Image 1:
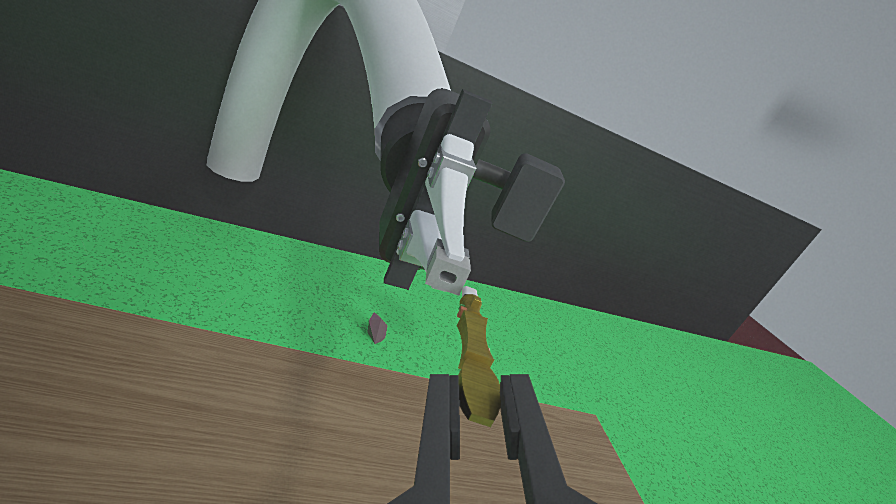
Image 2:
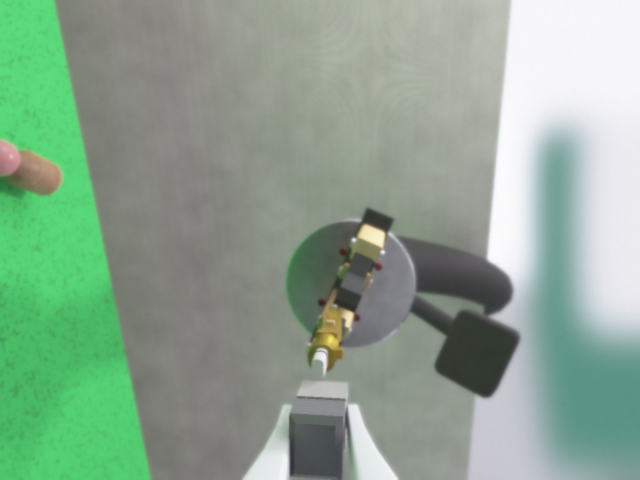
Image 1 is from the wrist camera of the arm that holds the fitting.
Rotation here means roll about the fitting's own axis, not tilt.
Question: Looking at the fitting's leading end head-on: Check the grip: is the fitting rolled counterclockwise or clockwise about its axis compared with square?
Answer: counterclockwise
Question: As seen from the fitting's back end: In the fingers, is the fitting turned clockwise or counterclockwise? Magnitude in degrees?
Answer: 22° clockwise
